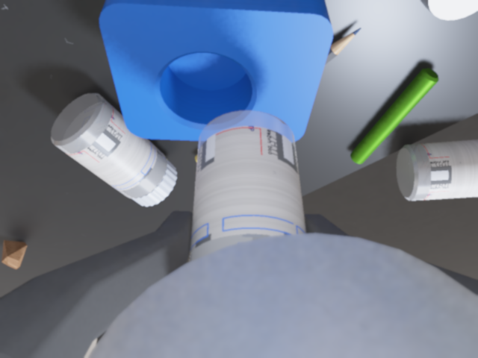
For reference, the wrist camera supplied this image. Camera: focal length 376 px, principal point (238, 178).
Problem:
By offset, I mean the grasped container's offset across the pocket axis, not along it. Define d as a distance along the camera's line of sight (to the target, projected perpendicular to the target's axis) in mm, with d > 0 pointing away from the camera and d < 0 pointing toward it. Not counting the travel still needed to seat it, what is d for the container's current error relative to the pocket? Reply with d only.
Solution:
5
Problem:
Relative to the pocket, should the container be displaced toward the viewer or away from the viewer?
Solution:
Toward the viewer
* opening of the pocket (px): (206, 95)
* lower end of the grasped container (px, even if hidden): (246, 141)
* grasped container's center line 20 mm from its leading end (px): (247, 179)
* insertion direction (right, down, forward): [0.00, -0.81, 0.58]
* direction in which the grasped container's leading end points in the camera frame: [0.00, -0.81, 0.58]
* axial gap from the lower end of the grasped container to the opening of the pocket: 22 mm
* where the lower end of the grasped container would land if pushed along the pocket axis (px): (245, 105)
